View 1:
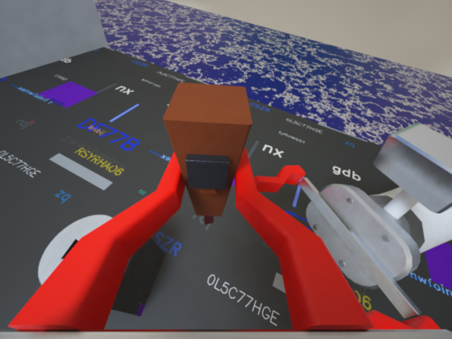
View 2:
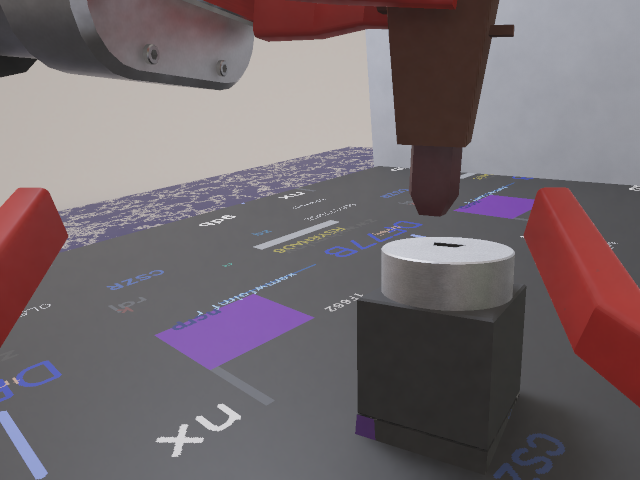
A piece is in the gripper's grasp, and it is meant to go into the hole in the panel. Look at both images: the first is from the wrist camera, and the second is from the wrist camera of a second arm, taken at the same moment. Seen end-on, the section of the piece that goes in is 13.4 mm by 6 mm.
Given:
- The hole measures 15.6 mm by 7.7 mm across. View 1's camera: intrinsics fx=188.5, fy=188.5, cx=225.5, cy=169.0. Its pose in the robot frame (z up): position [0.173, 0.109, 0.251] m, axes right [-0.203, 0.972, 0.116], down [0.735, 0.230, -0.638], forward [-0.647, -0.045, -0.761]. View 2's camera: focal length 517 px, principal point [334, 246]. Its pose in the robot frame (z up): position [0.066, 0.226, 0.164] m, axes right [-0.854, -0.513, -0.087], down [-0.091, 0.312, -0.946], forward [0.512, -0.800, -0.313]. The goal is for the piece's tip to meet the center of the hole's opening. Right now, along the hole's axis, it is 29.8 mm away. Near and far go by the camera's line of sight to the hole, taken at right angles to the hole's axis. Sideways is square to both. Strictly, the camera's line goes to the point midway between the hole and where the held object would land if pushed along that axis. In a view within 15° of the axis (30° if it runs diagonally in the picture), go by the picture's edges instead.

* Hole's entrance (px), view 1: [72, 249]
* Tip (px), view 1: [209, 219]
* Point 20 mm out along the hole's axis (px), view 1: [55, 239]
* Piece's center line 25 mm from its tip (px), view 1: [209, 198]
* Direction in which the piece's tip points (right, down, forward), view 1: [-0.07, 0.70, 0.71]
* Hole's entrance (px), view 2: [447, 245]
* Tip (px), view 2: [430, 214]
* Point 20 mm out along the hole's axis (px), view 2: [448, 203]
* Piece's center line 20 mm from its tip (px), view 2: [435, 138]
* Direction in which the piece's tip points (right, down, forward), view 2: [-0.01, 0.96, 0.30]
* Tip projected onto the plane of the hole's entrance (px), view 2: [427, 320]
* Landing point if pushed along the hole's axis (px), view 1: [212, 236]
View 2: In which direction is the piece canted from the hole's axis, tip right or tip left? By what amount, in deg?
2° left
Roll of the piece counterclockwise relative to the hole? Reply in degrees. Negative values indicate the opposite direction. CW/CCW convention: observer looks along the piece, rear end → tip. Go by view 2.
+12
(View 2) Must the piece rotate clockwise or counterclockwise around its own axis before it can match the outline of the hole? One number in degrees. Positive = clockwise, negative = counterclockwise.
+12
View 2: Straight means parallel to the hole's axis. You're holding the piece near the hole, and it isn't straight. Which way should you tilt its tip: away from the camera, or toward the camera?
toward
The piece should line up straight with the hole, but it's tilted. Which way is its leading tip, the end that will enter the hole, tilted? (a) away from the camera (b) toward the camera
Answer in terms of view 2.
a
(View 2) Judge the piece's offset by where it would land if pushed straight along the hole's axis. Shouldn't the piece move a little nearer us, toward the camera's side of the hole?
No
